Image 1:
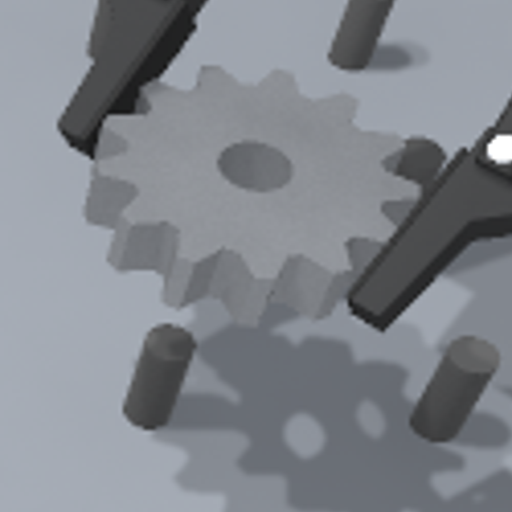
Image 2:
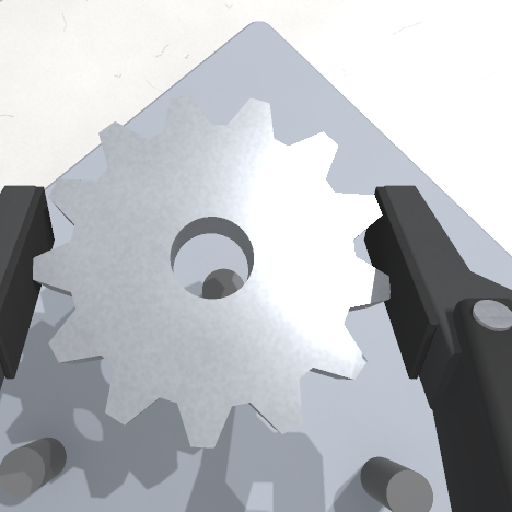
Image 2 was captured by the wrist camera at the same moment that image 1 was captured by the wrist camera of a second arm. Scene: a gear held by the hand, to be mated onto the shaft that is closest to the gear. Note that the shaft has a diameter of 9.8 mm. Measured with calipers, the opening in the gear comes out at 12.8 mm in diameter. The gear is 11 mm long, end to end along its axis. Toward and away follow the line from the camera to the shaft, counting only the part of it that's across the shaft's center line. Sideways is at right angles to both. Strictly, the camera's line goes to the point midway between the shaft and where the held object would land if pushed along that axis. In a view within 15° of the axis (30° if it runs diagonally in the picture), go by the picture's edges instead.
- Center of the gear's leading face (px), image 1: (238, 214)
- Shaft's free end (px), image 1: (170, 342)
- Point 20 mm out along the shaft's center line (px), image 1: (195, 269)
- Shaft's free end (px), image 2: (223, 289)
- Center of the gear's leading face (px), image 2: (210, 269)
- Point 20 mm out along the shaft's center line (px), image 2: (227, 275)
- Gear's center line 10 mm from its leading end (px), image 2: (211, 258)
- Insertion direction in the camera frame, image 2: [0.00, 0.26, 0.97]
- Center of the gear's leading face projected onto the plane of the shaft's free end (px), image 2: (208, 296)
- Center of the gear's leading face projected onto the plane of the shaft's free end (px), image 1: (190, 348)
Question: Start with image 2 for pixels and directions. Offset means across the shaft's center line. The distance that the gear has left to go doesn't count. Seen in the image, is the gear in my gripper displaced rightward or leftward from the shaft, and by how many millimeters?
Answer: Leftward, 3.6 mm
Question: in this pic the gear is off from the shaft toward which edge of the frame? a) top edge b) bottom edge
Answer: b
